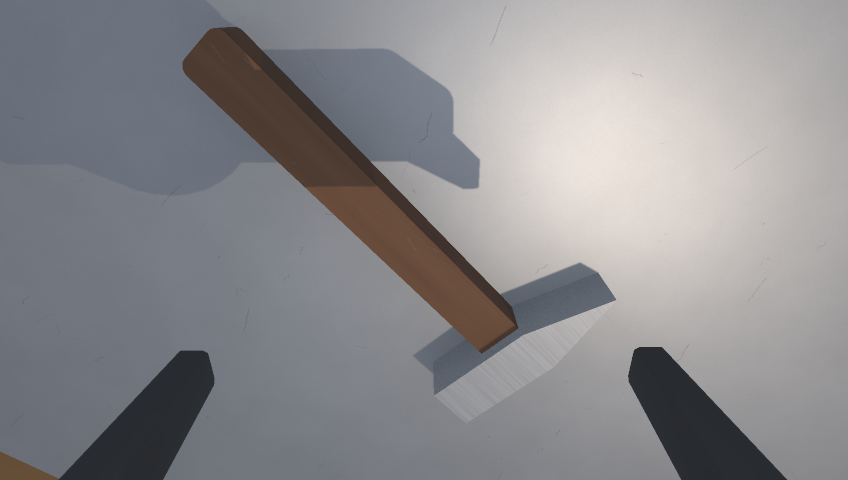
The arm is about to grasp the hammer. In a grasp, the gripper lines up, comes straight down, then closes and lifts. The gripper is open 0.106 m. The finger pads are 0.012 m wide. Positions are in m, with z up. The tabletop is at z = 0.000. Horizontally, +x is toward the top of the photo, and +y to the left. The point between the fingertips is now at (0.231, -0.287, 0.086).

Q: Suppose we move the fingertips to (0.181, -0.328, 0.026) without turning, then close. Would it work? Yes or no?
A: No

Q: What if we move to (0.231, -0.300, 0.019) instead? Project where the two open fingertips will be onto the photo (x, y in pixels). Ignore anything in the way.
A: (316, 247) and (594, 245)

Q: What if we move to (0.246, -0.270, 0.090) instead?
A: (117, 325) and (572, 321)
